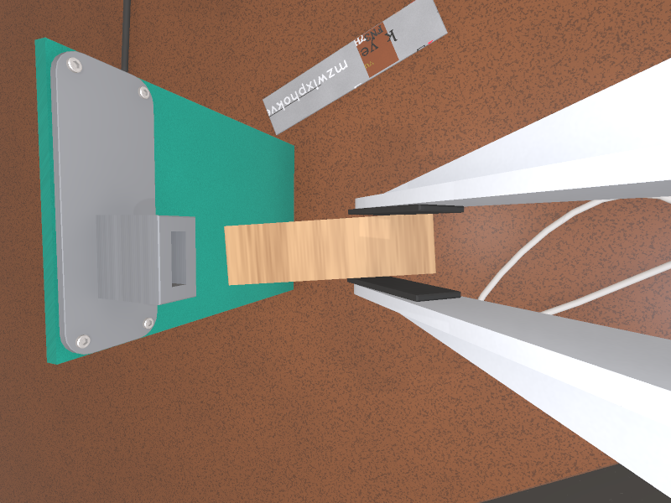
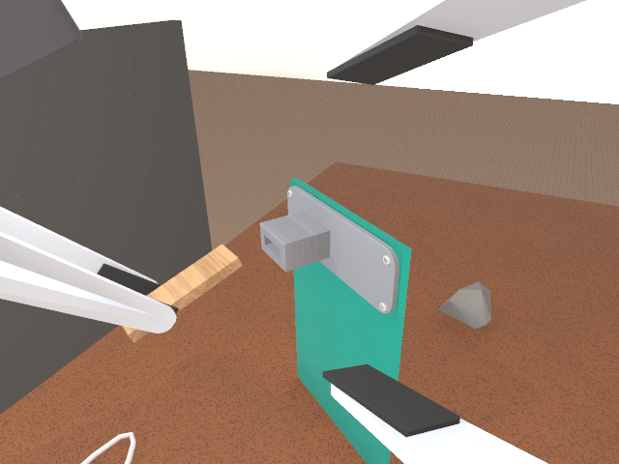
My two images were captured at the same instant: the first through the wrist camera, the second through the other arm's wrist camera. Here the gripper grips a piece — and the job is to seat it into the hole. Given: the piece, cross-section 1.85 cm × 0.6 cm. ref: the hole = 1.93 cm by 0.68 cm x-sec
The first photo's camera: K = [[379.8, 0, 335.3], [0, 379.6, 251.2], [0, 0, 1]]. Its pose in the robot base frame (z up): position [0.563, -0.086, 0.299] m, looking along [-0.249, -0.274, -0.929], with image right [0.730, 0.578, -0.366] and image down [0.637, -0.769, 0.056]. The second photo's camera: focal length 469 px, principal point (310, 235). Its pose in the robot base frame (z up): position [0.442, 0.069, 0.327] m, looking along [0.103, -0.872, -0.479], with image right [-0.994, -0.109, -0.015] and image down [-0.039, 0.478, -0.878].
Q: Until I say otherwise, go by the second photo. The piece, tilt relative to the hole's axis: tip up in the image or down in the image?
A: up

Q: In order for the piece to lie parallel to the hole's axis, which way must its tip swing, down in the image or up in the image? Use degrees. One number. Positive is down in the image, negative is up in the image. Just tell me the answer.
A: 18

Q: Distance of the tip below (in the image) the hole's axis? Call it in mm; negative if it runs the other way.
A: -2.4

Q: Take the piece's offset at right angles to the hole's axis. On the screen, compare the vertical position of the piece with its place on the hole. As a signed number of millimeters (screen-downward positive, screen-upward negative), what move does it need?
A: +2.4 mm

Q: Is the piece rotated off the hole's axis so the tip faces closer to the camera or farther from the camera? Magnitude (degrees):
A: closer, 6 degrees

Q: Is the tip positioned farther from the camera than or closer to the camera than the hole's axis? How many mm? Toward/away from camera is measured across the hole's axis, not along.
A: closer, 4.4 mm

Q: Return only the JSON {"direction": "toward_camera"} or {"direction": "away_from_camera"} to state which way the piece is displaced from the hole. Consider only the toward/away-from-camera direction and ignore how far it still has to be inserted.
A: {"direction": "toward_camera"}

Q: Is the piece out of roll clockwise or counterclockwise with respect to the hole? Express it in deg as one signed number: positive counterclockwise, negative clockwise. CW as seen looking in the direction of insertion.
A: 0

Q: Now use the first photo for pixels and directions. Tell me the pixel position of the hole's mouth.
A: (178, 258)

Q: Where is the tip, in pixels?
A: (229, 255)

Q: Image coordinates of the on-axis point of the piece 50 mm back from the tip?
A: (386, 245)

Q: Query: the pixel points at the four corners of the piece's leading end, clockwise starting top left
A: (223, 226), (230, 226), (234, 282), (228, 285)

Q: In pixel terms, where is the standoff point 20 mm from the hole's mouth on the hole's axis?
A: (225, 261)

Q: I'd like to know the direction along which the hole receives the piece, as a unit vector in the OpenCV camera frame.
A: [-0.93, -0.04, 0.36]

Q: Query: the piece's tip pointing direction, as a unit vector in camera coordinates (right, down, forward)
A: [-1.00, 0.06, 0.05]

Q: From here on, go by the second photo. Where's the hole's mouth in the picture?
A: (272, 247)

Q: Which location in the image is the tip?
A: (232, 254)

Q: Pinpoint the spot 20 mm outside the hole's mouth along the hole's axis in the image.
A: (239, 256)

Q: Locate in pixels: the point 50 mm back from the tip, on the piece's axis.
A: (150, 311)

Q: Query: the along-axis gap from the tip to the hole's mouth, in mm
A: 24.9 mm

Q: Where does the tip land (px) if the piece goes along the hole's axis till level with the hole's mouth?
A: (273, 242)

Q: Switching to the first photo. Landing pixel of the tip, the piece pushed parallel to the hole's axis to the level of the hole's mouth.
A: (169, 252)
